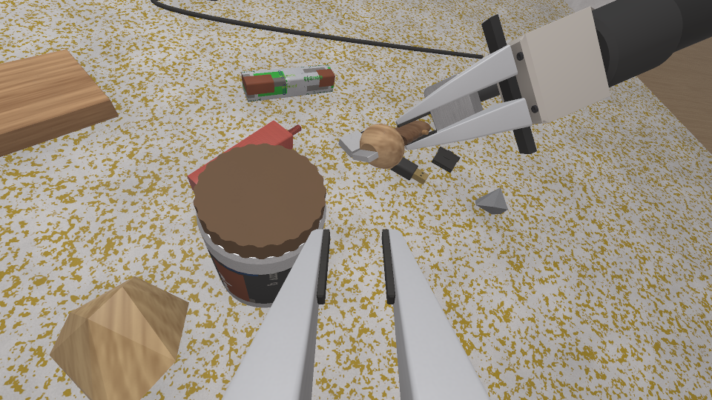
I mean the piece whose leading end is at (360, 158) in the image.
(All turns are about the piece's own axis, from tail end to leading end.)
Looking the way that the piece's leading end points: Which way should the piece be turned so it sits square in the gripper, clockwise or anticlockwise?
clockwise
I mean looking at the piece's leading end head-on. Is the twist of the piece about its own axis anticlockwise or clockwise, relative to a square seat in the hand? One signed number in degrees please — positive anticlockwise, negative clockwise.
-18.0
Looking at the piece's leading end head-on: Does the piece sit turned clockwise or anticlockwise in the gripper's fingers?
clockwise
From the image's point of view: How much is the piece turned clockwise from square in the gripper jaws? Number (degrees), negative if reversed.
18.0
